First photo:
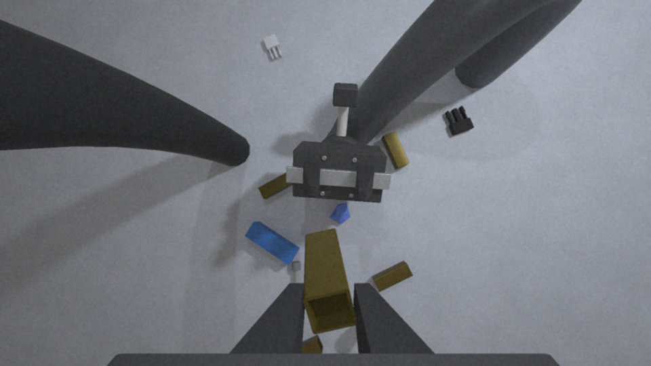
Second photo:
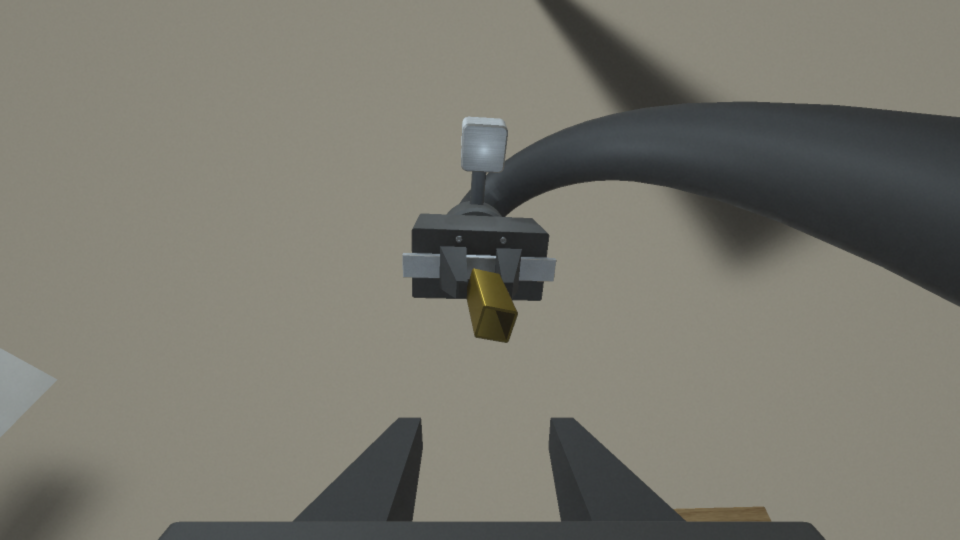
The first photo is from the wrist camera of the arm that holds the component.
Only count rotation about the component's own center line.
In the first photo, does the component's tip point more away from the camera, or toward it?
Away
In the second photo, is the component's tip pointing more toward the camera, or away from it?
Toward
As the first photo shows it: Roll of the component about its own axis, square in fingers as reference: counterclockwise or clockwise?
Counterclockwise
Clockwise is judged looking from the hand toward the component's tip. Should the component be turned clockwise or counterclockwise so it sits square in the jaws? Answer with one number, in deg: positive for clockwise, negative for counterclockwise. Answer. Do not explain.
12
